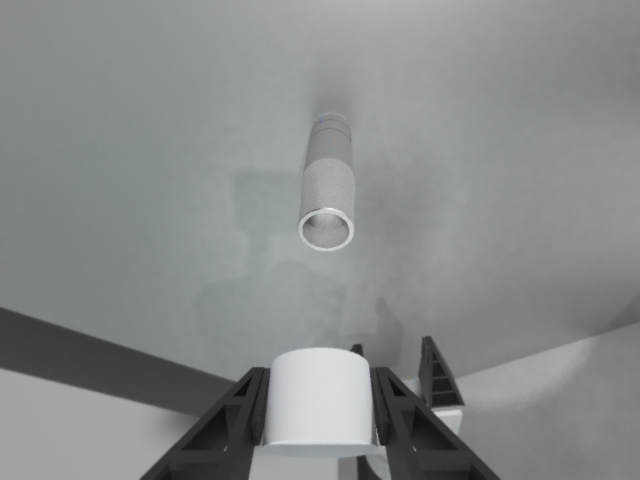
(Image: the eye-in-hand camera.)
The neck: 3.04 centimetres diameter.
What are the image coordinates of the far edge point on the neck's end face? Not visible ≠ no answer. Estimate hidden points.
[324, 250]

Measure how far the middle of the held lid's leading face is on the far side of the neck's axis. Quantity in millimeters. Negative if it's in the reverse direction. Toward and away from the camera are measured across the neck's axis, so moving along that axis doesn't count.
2.2

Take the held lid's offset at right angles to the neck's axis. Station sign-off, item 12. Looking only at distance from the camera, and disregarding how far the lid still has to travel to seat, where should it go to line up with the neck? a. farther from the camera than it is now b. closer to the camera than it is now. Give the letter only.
b

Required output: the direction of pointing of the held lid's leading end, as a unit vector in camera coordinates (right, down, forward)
[0.00, -0.72, 0.69]

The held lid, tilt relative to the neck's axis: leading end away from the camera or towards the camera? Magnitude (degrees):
Towards, 2.6°

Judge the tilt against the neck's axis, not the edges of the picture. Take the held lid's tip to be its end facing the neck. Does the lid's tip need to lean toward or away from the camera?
It needs to lean away from the camera.

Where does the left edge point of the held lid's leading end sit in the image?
[271, 367]

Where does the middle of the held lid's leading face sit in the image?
[320, 367]

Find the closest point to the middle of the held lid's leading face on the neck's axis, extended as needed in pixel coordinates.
[318, 364]

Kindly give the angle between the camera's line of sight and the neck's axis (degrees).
41.7°

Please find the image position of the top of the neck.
[325, 231]

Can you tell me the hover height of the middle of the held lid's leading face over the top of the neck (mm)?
70.1 mm

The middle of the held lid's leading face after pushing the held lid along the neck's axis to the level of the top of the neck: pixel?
[326, 234]

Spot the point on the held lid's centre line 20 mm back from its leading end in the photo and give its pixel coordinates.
[320, 434]

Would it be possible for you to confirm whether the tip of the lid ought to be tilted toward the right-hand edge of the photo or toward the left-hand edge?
It ought to be tilted toward the right-hand edge.

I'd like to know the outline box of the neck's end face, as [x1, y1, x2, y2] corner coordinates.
[298, 209, 353, 250]
